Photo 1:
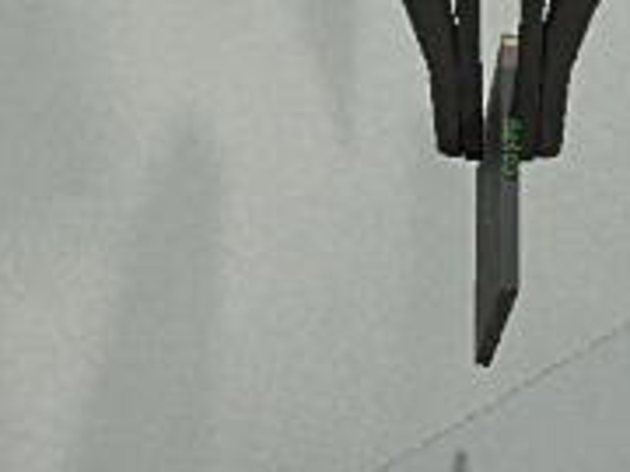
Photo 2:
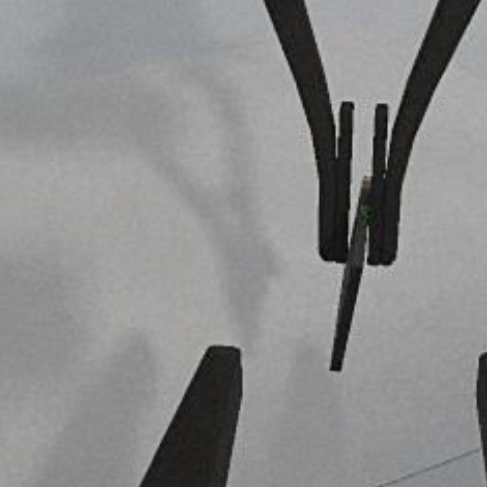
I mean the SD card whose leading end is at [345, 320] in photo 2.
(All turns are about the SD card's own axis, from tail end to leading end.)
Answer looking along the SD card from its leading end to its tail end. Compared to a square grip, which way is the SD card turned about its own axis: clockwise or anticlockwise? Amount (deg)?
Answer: Clockwise, 8 deg
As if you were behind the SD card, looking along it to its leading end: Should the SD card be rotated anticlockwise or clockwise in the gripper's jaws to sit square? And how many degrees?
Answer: Clockwise, 8 deg
